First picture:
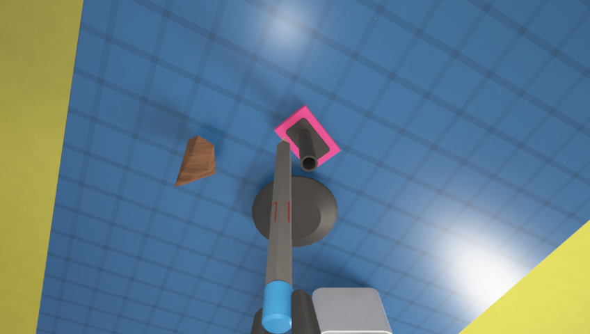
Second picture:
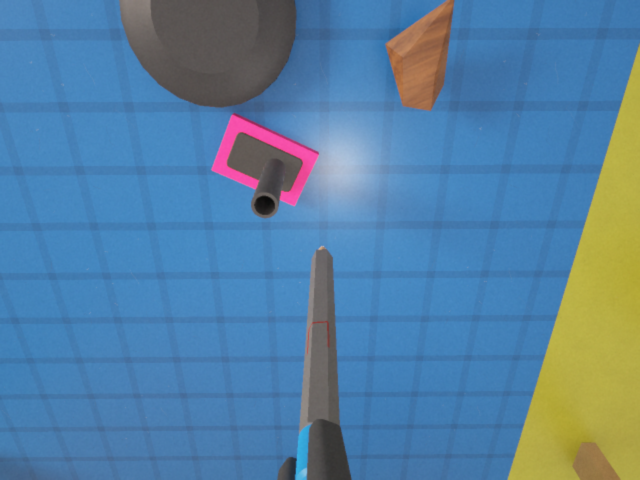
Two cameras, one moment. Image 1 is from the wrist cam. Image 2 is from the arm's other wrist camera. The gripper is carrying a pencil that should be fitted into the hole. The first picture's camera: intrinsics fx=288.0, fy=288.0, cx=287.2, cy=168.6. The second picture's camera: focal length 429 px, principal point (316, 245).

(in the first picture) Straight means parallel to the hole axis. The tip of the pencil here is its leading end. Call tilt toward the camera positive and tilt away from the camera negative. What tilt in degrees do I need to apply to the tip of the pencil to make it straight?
-5°
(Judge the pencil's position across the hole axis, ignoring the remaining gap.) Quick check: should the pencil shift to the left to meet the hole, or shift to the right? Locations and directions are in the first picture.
It should shift to the right.
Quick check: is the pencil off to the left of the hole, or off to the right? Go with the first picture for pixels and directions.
It's off to the left.
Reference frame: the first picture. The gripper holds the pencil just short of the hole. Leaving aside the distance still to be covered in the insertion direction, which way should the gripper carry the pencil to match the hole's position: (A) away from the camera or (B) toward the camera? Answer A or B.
A
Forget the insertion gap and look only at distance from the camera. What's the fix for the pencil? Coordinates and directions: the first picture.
Move it away from the camera.
